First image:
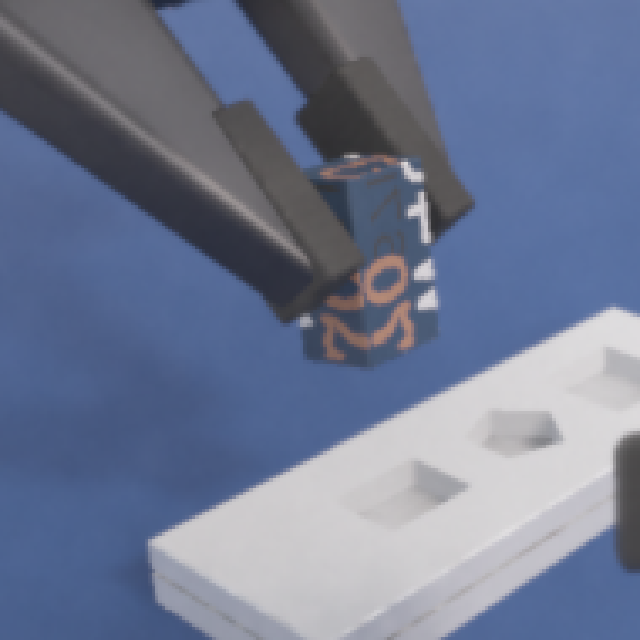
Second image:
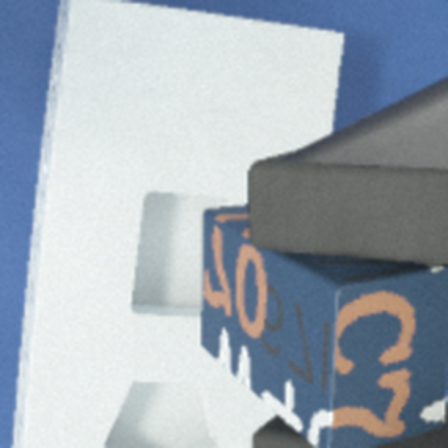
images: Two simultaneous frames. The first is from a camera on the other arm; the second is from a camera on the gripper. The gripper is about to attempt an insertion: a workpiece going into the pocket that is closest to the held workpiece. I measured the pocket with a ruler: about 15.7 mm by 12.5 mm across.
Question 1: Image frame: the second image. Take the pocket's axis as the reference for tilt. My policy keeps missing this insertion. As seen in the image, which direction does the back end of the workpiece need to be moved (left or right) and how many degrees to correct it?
Left, 8 degrees
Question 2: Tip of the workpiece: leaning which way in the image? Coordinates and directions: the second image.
Left
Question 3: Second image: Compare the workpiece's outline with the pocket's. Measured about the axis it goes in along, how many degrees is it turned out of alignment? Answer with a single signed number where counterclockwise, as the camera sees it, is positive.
+9 degrees
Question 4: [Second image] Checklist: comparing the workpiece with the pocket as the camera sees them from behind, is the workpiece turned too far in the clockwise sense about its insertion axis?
No
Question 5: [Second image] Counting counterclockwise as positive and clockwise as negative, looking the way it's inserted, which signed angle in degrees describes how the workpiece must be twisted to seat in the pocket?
-9°
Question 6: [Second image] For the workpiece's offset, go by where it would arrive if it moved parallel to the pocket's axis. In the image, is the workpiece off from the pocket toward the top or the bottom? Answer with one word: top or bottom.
top
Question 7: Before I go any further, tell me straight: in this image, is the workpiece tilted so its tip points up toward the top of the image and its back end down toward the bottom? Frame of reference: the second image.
Yes
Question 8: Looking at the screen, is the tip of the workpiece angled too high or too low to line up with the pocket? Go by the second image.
Too high
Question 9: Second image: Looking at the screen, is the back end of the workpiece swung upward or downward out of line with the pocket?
downward
